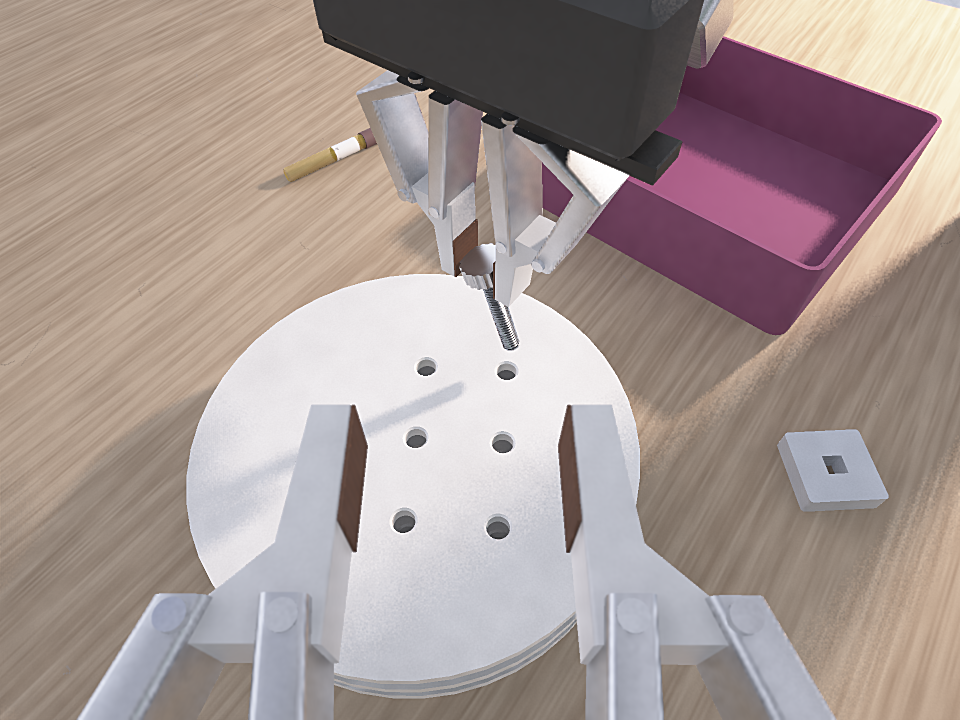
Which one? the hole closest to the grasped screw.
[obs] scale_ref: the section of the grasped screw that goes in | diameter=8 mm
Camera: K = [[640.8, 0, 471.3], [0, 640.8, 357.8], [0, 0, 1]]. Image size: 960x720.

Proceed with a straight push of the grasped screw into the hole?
Not yet. Tilt the grasped screw's tail end 14.9 degrees right and 4.5 degrees toward the camera, pivoting on its tip. Move the grasped screw 2 mm left and 5 mm toward the camera. Then push it straight in.
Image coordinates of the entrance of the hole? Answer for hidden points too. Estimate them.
(506, 370)
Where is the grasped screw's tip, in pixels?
(511, 344)
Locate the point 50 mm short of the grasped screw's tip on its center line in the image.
(483, 261)
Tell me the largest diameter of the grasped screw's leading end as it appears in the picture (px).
17 px
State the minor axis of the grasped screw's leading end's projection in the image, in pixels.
12 px
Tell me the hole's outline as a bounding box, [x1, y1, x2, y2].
[496, 362, 516, 379]
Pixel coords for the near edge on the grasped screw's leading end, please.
(511, 351)
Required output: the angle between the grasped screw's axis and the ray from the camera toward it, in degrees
44.0 degrees
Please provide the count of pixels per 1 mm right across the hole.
2.2
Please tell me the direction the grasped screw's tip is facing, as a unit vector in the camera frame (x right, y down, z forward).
[0.27, 0.64, 0.72]
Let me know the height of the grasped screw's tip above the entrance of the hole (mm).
13 mm
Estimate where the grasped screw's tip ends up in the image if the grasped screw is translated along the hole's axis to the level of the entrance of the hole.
(510, 361)
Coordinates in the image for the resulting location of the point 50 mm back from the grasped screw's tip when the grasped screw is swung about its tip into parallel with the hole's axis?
(515, 266)
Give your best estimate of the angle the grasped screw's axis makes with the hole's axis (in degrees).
15.5 degrees
